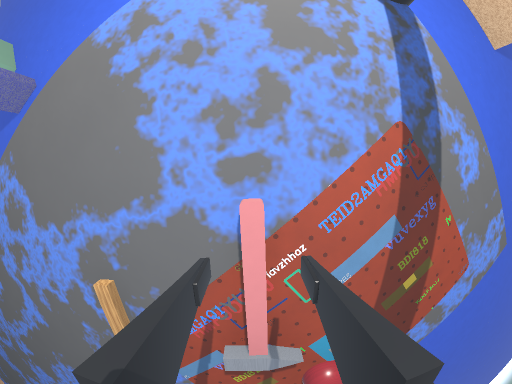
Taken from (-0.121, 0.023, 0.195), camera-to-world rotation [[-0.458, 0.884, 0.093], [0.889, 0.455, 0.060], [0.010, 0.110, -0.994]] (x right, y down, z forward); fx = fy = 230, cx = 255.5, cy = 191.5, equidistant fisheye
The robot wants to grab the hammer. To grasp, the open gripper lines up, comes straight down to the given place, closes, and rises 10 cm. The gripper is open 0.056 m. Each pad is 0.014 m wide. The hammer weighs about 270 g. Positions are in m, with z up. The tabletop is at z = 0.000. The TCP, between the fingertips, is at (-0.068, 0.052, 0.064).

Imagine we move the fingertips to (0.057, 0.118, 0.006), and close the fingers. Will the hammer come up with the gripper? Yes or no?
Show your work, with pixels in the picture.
Open fingertips: (231, 355) and (281, 354)
Their height above the table: 0.006 m
Way in: a finger hits the hammer at (285, 359).
Answer: No
